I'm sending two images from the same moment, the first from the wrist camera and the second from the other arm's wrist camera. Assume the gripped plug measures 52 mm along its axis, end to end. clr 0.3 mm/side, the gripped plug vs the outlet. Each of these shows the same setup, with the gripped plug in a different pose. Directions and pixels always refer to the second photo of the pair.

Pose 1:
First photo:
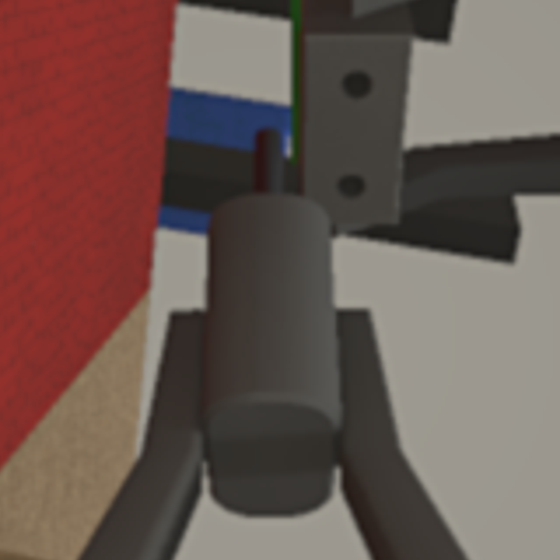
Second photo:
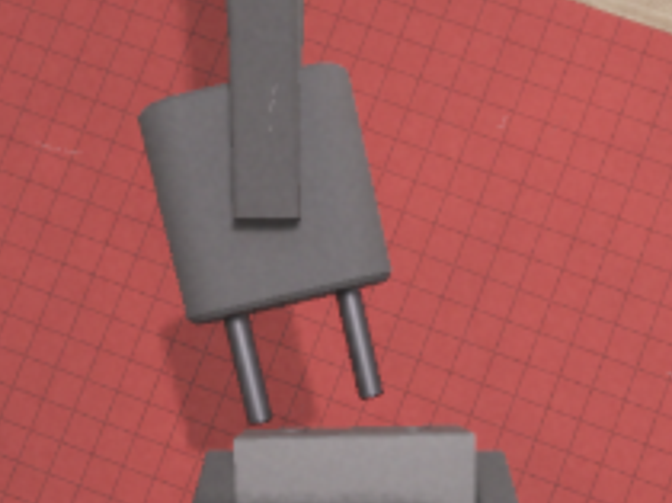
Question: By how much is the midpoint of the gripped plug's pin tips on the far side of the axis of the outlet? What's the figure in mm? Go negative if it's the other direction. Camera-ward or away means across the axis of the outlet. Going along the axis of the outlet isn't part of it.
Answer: 14
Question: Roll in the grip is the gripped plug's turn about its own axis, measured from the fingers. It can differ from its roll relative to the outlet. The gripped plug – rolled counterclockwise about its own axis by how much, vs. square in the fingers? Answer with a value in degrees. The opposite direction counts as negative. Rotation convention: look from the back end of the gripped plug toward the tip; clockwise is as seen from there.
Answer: 0
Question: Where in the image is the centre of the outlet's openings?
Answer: (353, 430)
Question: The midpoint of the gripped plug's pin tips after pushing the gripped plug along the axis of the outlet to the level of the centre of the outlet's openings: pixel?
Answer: (316, 425)

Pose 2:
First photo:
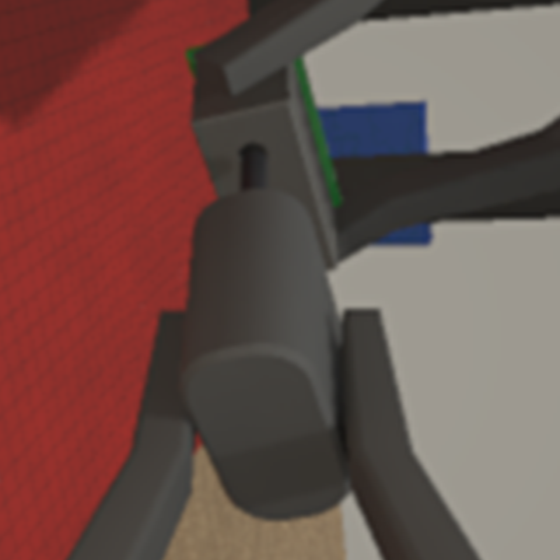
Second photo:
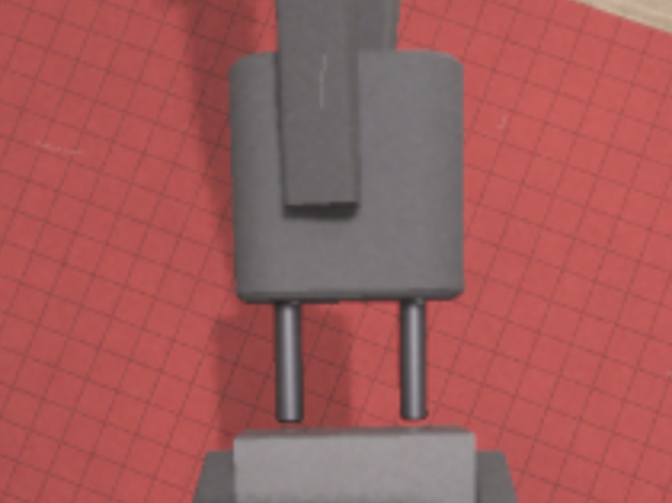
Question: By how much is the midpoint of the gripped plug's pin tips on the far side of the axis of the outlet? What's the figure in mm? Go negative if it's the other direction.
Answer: 0
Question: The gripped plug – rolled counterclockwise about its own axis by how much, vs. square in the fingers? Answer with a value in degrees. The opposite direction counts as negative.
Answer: 14
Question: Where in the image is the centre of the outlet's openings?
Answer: (353, 430)
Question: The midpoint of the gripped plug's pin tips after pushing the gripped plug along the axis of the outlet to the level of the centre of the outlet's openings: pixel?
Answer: (352, 430)

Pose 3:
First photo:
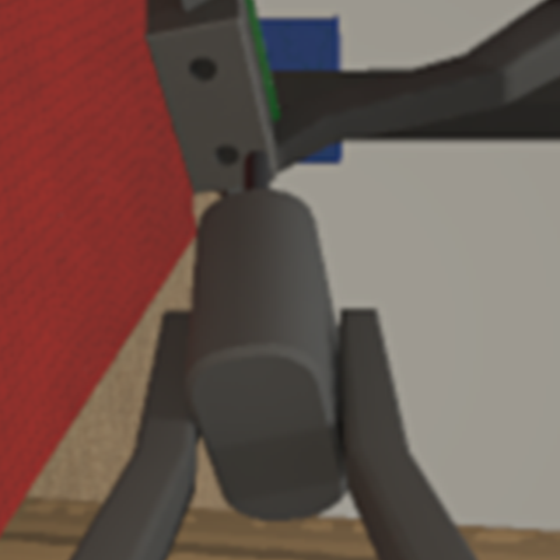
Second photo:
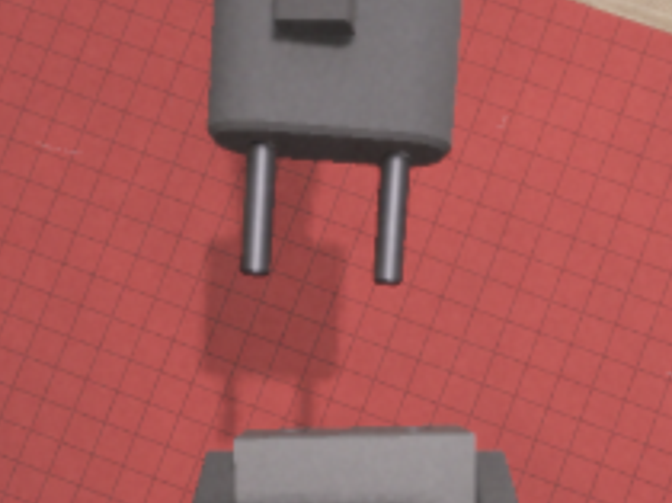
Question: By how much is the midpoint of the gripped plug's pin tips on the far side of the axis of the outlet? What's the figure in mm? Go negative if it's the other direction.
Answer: -8
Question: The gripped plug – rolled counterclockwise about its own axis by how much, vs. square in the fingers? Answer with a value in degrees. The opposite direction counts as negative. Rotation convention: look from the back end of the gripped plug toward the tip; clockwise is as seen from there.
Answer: 11
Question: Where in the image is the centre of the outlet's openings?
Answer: (353, 430)
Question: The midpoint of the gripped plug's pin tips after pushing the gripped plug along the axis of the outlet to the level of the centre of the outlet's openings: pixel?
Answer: (325, 435)
